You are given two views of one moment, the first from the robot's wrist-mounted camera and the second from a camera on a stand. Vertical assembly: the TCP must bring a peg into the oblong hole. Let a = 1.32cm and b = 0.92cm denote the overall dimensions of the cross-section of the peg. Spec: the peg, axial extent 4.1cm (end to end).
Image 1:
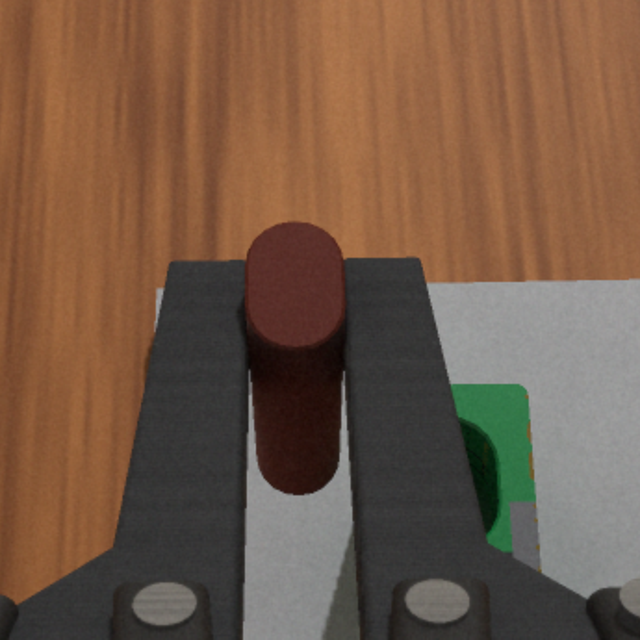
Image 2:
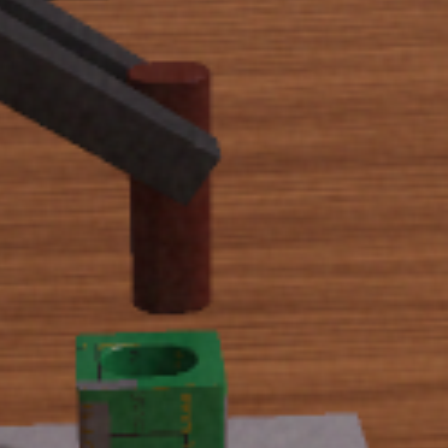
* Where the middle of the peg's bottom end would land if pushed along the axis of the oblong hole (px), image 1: (298, 445)
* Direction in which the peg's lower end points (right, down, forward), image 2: [0.02, 0.91, 0.42]
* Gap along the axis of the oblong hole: 2.0 mm
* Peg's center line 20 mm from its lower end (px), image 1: (296, 369)
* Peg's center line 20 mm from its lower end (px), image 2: (170, 191)
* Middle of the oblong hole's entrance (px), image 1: (447, 482)

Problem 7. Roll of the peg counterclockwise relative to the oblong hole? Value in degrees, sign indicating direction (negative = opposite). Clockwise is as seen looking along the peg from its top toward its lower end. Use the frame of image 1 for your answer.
1

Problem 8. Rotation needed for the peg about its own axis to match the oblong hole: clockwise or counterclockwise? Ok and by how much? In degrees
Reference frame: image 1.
1 degree clockwise
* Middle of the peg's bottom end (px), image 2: (171, 301)
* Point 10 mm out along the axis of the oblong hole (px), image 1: (449, 451)
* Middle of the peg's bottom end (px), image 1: (297, 439)

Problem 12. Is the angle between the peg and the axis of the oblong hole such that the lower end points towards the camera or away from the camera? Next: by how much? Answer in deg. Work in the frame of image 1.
0 degrees

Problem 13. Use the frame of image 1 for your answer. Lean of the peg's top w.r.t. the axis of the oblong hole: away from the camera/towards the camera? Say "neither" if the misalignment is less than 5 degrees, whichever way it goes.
neither
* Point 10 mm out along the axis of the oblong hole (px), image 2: (148, 301)
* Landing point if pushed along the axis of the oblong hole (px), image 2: (172, 312)

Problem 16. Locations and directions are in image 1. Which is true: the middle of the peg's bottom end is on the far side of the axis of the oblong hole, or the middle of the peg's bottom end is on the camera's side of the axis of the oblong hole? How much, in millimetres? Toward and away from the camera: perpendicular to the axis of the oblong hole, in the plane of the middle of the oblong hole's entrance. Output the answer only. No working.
4.5 mm to the far side

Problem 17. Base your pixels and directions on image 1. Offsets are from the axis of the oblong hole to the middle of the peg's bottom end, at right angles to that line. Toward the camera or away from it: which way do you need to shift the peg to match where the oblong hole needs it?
Toward
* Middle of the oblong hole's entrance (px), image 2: (149, 359)

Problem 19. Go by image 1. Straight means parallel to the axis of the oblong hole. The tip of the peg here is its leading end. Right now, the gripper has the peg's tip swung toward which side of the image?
Left
